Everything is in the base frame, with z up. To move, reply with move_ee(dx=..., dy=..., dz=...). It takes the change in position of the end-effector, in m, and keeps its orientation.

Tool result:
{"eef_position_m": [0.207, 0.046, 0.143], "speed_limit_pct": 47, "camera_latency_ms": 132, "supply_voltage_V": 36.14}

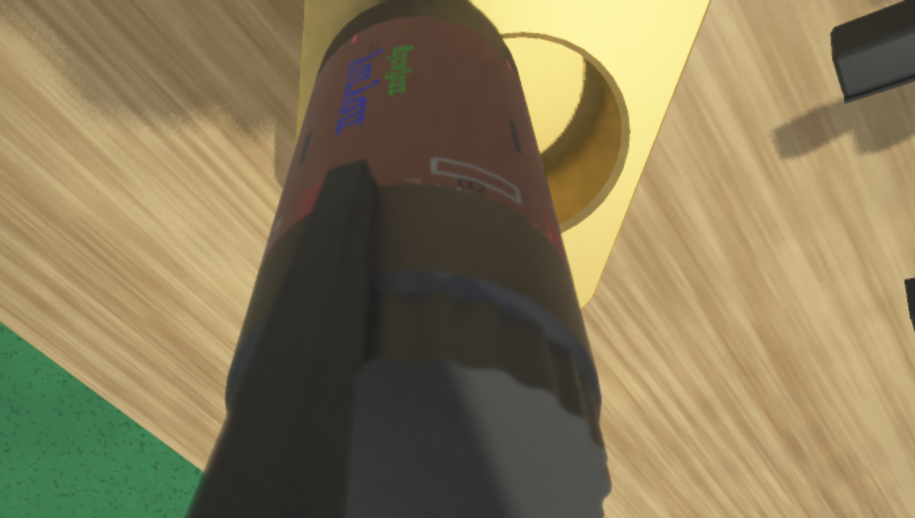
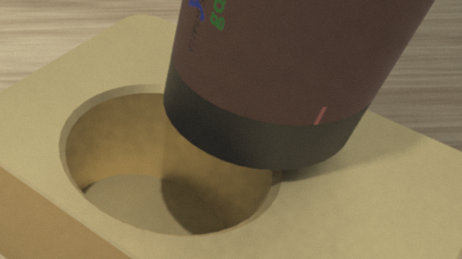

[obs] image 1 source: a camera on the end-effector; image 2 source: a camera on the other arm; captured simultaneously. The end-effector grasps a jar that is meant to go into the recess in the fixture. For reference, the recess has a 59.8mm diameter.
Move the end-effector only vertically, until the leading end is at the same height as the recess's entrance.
move_ee(dx=0.000, dy=0.000, dz=-0.003)
